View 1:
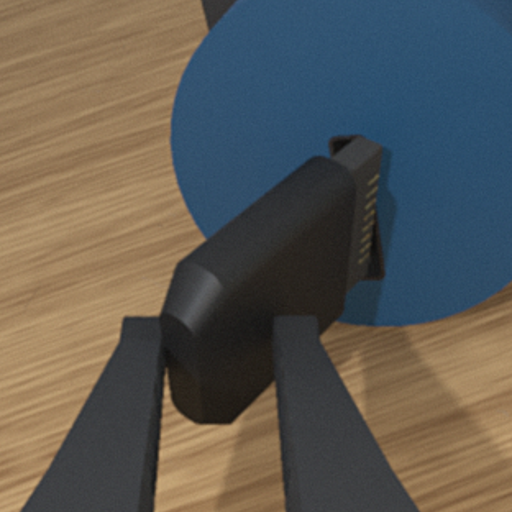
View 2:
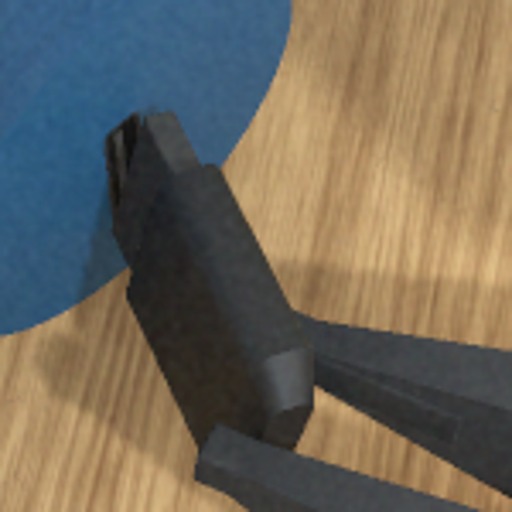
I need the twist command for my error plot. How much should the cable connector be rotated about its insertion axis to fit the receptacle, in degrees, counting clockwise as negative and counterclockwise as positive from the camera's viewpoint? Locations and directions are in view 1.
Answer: 14.3°

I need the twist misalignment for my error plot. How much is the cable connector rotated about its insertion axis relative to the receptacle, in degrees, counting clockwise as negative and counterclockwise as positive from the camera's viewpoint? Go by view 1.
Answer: -14.3°

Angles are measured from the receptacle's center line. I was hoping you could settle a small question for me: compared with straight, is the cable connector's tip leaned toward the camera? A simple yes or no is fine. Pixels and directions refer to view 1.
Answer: Yes

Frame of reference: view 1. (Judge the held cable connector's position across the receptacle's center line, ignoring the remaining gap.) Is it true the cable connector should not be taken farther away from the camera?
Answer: No

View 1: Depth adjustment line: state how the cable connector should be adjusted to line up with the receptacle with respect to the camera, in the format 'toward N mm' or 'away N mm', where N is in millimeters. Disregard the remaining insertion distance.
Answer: away 2 mm

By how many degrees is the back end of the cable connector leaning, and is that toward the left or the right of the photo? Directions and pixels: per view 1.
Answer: 19.4°, toward the left.

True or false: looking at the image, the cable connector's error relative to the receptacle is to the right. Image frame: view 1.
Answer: True

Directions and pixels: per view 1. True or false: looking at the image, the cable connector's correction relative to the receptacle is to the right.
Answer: False

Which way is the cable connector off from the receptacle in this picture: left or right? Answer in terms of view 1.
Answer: right
